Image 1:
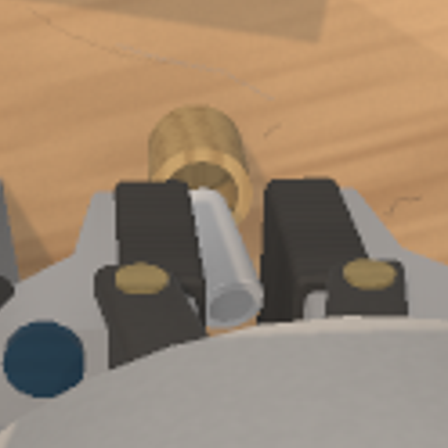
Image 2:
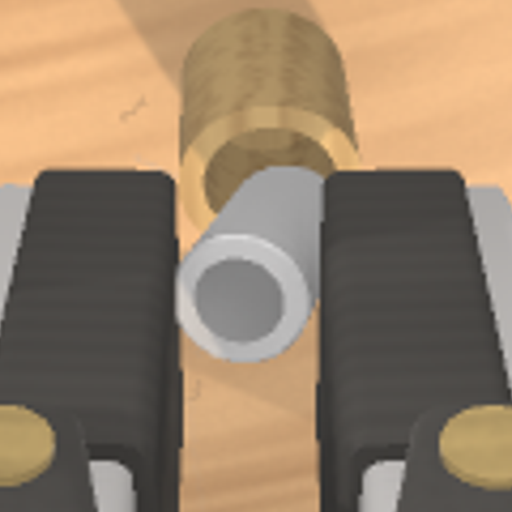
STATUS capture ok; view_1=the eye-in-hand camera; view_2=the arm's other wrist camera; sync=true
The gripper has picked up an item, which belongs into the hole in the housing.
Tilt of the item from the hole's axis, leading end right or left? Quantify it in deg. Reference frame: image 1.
Left, 11°

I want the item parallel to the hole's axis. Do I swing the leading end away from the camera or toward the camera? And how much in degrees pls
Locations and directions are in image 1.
Away, 19°

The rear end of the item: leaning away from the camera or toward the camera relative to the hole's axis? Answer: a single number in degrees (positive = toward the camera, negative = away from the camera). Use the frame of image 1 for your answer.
-19

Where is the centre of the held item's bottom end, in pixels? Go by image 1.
(194, 213)

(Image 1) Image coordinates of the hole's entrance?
(200, 195)

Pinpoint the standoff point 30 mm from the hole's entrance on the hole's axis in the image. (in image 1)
(217, 329)

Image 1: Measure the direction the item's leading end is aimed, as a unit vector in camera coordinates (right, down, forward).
[-0.23, -0.54, 0.81]

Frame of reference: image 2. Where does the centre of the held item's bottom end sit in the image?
(288, 222)

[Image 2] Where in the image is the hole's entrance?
(270, 183)

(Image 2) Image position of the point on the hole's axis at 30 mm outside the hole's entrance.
(293, 508)

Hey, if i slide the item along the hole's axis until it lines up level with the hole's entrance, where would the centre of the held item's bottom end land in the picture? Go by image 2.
(284, 182)

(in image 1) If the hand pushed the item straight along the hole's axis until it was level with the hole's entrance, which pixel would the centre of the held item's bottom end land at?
(192, 196)
